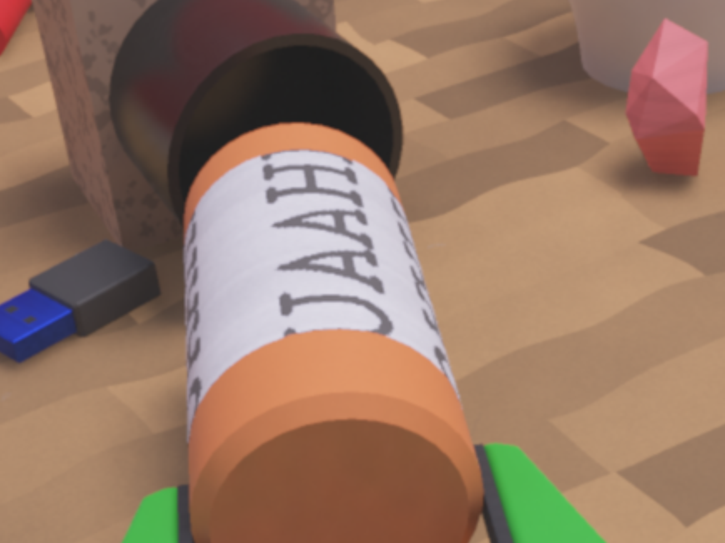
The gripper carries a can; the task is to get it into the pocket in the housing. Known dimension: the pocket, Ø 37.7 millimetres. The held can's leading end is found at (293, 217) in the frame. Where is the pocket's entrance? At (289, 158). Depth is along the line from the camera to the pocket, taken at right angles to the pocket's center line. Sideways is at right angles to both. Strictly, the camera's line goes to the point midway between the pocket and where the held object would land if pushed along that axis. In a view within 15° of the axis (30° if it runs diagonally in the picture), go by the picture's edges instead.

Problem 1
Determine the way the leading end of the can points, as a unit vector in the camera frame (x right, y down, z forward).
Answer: [-0.14, -0.58, 0.80]
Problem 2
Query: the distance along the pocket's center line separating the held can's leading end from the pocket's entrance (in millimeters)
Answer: 18.5
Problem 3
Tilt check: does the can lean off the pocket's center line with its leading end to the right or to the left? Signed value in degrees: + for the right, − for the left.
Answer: 15.4
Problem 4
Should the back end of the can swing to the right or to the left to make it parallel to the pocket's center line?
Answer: Right
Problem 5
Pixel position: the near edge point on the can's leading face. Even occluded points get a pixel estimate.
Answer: (233, 150)
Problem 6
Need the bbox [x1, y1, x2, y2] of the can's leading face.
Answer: [197, 130, 386, 298]
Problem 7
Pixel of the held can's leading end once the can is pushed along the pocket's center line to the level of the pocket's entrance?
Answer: (249, 170)
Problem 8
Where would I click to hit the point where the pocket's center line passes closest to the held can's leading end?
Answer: (335, 204)
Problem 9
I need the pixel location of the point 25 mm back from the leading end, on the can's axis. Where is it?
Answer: (306, 305)
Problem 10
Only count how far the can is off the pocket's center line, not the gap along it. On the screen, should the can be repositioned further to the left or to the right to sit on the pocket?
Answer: It should be repositioned further to the right.
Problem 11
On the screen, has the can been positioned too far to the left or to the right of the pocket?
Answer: It has been positioned too far to the left.
